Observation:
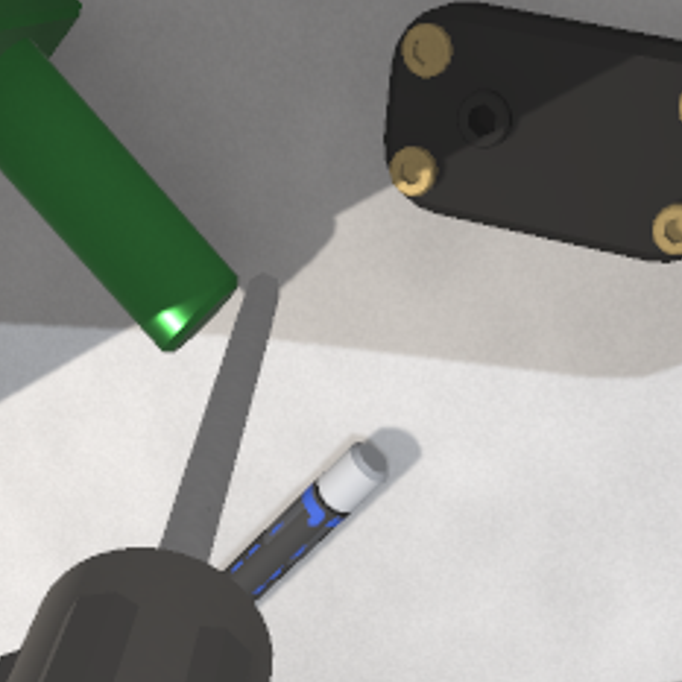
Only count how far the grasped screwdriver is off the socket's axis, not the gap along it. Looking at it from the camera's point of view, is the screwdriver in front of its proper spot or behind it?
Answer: behind
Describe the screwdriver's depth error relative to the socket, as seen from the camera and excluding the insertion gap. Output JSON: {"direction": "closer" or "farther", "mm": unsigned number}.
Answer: {"direction": "farther", "mm": 16.4}
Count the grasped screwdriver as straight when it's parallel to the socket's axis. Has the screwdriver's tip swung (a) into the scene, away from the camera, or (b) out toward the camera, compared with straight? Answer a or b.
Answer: a
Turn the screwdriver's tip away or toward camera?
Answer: toward
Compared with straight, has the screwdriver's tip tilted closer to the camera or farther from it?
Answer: Farther from the camera.
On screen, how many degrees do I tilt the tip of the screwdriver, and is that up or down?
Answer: 12°, down
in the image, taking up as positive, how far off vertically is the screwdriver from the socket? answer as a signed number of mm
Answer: -4.2 mm
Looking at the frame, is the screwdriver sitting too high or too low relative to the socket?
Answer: Too low
